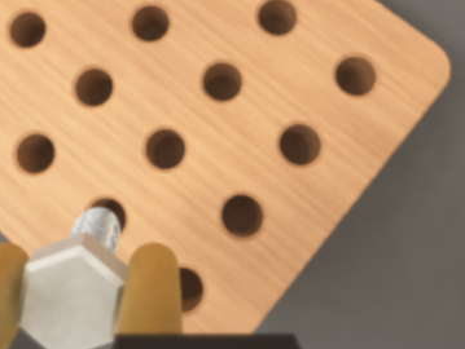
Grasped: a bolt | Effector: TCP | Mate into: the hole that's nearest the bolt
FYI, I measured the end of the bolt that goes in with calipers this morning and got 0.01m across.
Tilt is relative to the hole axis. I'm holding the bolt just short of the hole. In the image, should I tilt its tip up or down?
Down
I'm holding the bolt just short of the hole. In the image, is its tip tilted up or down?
Up
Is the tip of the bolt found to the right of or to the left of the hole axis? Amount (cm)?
0.43 cm right
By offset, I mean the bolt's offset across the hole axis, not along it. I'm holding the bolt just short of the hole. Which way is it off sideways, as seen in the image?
Right.
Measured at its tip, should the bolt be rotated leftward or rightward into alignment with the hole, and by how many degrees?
Rightward, 5°
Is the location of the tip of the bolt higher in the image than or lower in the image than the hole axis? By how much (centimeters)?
0.09 cm lower
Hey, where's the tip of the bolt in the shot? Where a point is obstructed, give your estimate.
[98, 228]
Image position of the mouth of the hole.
[105, 219]
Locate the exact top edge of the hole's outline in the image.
[106, 198]
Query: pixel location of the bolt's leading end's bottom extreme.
[98, 250]
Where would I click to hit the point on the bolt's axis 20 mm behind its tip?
[85, 261]
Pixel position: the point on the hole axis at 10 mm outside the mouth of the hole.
[98, 220]
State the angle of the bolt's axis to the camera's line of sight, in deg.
18
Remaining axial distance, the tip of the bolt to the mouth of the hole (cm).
Can't tell exactly when looking along the axis: probably 2.60 to 4.40 cm. A look from the side would settle it.
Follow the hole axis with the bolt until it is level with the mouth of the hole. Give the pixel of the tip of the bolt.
[121, 222]
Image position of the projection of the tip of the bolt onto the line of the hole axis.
[78, 224]
